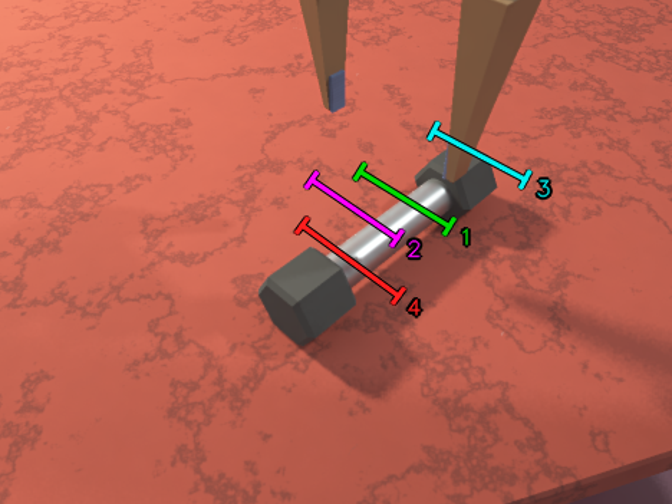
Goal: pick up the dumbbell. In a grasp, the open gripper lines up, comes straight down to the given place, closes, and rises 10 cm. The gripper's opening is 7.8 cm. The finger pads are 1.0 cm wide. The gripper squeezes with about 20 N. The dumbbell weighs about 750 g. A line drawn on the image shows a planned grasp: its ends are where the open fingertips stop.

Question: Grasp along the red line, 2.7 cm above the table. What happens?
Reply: It slips out of the fingers as they lift.
